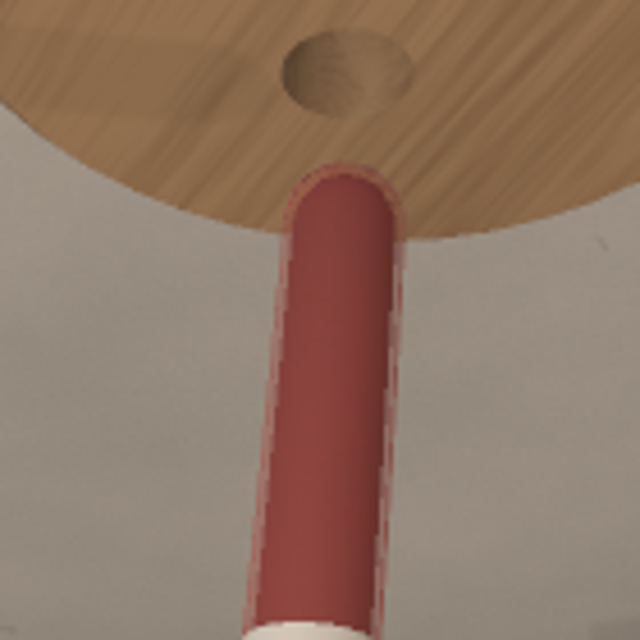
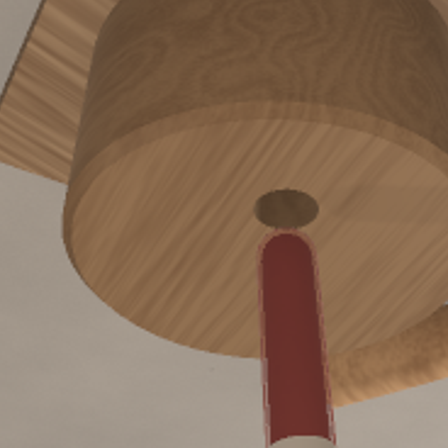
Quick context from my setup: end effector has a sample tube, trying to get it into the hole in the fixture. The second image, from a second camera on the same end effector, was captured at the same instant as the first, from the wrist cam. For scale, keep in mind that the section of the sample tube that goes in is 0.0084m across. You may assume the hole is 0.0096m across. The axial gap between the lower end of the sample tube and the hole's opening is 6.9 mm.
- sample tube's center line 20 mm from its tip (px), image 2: [293, 349]
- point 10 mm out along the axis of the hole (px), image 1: [348, 182]
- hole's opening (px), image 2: [286, 209]

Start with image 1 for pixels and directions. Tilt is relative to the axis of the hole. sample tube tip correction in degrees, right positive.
-3.4
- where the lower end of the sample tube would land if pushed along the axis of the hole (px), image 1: [348, 101]
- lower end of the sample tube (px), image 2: [285, 235]

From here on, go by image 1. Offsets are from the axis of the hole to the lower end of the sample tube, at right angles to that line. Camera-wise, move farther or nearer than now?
Nearer

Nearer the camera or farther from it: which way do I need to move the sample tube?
Nearer the camera.
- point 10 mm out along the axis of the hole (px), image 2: [286, 264]

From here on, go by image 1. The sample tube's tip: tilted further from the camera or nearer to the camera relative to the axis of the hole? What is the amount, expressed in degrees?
4.8° nearer

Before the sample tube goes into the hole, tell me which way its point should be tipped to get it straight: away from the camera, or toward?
Away
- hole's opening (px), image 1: [347, 74]
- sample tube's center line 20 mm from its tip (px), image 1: [329, 424]
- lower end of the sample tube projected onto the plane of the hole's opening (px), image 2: [285, 197]
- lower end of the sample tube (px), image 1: [348, 173]

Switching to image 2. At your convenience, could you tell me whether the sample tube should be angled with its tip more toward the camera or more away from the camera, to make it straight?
Toward

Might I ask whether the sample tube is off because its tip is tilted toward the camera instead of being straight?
No

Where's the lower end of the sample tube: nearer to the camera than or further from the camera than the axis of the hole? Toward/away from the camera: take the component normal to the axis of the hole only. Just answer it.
nearer
